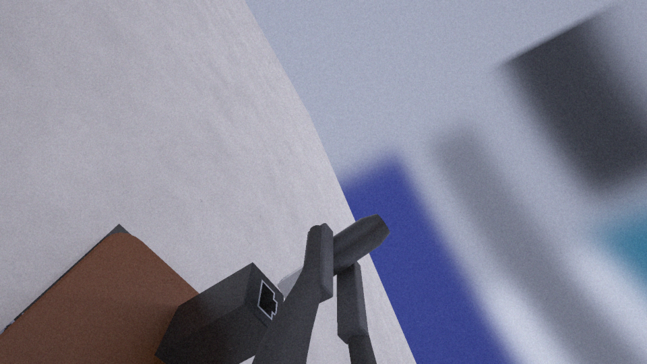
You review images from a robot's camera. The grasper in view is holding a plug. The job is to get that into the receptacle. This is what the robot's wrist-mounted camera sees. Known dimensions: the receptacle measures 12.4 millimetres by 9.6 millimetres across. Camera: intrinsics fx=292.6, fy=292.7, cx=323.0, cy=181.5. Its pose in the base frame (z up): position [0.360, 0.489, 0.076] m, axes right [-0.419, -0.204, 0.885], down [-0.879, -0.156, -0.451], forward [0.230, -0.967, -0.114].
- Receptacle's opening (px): x=266, y=299
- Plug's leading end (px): x=283, y=289
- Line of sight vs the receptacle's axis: 62 deg
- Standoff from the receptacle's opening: 7.3 mm
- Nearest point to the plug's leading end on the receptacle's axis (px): x=282, y=290
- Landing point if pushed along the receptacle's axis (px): x=268, y=297
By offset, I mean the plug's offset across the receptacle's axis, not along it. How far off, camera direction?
1.4 mm too far from the camera.
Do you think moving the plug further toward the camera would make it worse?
No
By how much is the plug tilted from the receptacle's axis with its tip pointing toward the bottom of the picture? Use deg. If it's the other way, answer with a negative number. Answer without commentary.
4
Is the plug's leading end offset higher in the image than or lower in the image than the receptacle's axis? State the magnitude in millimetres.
0.2 mm higher
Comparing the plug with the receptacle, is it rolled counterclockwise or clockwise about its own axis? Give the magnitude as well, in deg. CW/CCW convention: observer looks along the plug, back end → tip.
29 deg clockwise
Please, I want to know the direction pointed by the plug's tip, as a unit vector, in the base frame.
[-0.14, 0.16, -0.98]
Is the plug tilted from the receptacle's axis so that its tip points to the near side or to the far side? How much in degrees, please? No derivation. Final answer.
12 deg to the near side
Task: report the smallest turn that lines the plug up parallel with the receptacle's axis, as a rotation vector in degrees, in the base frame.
[-12, -4, 1]
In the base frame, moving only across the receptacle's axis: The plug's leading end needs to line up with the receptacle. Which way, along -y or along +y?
+y
